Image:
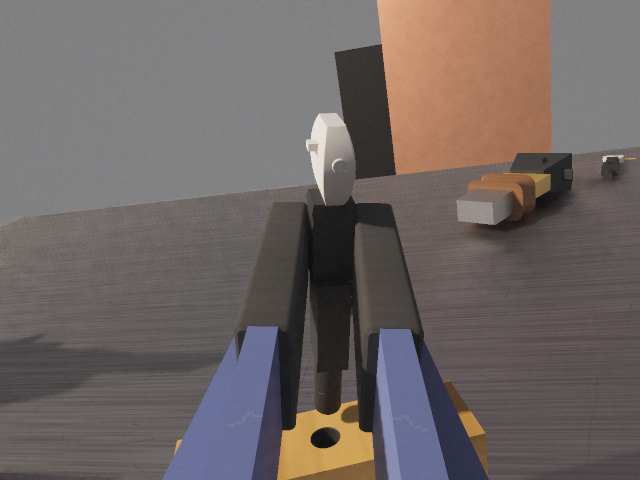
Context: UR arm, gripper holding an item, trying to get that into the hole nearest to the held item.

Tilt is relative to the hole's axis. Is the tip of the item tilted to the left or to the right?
The tip is tilted to the left.
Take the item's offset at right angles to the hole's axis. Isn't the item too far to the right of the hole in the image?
Yes
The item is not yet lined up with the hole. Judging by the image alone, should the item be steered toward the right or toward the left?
Toward the left
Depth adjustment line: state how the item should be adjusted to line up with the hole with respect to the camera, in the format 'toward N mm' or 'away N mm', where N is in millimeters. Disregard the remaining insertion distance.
toward 5.4 mm
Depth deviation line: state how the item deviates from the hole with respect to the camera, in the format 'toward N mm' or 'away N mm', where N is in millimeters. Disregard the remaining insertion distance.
away 5.4 mm
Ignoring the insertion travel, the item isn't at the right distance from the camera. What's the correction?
Bring it closer to the camera.
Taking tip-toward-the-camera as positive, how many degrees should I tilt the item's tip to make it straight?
10 degrees
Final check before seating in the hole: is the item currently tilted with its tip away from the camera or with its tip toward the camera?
It is tilted with its tip 10° away from the camera.
